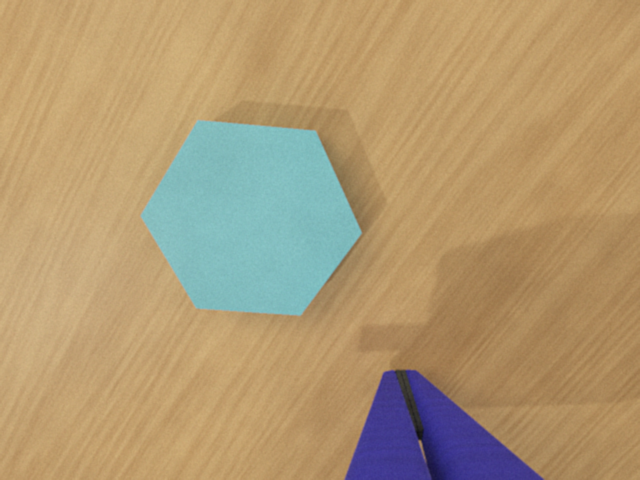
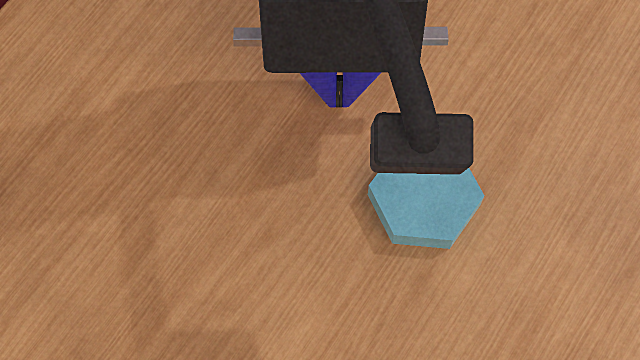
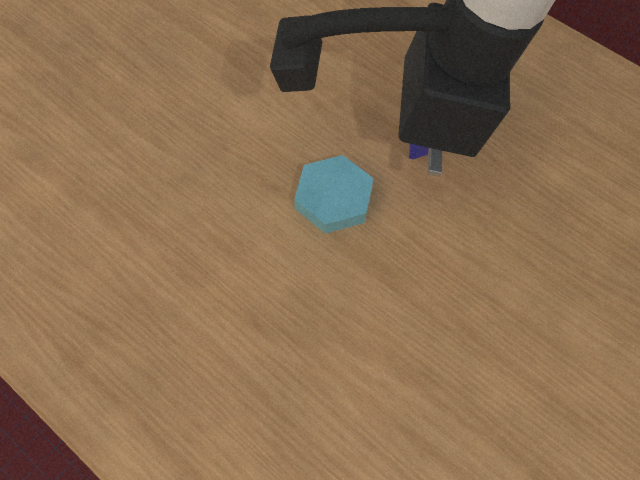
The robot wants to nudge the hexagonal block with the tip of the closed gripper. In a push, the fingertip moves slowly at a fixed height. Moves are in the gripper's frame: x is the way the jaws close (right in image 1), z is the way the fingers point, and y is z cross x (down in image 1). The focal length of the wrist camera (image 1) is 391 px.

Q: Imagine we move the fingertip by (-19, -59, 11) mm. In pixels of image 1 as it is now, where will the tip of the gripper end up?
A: (347, 204)

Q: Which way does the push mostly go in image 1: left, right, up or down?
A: up

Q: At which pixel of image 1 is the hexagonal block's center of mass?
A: (255, 219)

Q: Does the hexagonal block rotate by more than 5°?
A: Yes

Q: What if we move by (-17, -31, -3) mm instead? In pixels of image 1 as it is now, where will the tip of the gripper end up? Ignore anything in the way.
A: (353, 308)

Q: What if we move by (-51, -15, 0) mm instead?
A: (250, 343)

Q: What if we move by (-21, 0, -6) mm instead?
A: (339, 388)

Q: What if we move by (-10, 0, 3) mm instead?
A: (369, 369)
